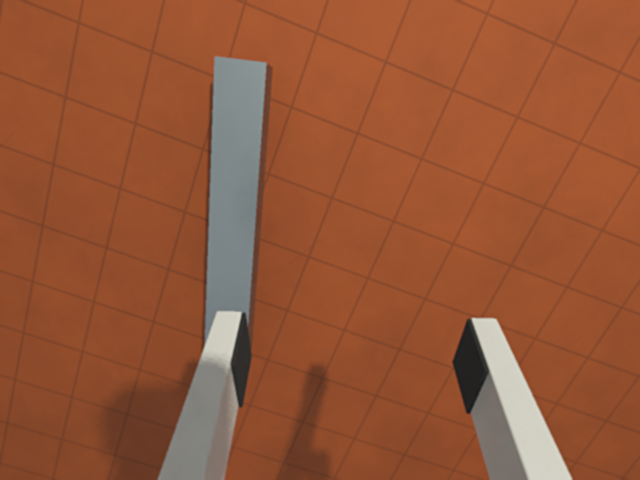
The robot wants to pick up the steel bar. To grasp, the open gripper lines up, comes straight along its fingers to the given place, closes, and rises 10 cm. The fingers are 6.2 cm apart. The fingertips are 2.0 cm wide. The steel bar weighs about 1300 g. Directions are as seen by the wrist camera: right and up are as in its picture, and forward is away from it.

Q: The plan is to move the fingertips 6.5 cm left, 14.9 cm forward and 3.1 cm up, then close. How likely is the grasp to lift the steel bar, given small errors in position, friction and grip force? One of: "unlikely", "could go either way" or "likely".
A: could go either way

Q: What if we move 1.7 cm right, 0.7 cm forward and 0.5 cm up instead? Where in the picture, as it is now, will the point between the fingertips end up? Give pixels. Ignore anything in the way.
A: (405, 316)

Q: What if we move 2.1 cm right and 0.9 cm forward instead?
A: (416, 331)

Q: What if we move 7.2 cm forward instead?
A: (341, 301)

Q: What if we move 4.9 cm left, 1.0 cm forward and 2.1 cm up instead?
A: (199, 265)

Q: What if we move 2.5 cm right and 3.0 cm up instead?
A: (439, 236)

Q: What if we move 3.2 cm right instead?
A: (461, 338)

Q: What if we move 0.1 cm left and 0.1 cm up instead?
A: (350, 334)
